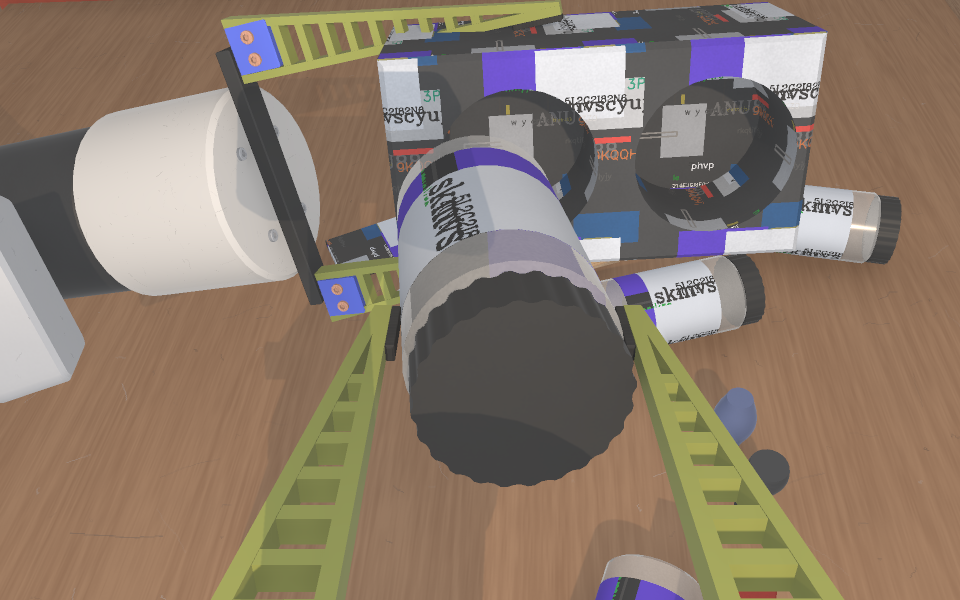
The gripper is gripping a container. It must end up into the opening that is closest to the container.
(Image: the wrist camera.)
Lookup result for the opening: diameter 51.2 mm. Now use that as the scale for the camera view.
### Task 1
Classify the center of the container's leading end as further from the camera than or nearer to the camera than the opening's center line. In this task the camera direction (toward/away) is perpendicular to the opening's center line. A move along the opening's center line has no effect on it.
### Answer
Further
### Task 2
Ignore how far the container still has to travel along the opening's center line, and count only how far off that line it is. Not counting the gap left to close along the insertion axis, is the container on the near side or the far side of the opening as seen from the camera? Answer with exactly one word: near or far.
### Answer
far
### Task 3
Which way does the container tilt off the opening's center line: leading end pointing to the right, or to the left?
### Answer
Left
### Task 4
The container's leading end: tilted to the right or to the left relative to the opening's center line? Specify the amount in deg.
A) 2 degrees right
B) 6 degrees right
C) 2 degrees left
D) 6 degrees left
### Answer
D
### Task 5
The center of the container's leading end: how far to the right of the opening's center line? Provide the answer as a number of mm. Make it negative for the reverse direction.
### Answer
-14.3
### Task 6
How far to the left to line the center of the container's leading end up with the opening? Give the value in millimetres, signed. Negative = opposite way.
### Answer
-14.3
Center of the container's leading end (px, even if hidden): [474, 209]
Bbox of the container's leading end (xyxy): [403, 140, 544, 273]
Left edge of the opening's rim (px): [438, 174]
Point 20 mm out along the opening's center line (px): [521, 191]
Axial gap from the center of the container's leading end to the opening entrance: 17.8 mm
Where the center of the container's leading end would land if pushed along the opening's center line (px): [475, 188]
